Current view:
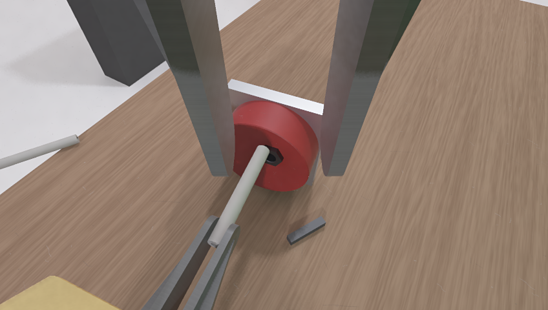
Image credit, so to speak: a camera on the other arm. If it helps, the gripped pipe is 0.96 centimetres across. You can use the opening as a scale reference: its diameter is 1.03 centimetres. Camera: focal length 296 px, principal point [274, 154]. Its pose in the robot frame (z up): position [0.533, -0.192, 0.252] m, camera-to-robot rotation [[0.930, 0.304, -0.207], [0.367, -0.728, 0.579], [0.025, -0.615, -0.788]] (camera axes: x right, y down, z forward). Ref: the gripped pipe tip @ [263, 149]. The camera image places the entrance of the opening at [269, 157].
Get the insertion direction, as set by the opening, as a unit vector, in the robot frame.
[0.00, 1.00, 0.00]
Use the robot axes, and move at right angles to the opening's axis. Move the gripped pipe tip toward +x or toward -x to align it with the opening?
+x
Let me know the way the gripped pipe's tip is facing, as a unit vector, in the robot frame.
[-0.02, 1.00, 0.01]
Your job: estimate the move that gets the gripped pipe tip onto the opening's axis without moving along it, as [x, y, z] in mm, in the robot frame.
[2.9, 0.0, -14.0]
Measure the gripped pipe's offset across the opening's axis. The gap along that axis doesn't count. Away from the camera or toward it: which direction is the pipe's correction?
Away from the camera.
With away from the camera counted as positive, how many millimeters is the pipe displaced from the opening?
-12.6 mm
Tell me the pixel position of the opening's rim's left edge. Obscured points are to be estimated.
[263, 154]
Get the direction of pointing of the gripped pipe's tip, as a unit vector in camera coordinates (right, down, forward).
[0.35, -0.74, 0.58]
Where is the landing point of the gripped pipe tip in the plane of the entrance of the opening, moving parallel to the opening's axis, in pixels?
[266, 144]
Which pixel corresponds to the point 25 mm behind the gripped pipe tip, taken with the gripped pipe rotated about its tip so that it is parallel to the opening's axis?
[248, 176]
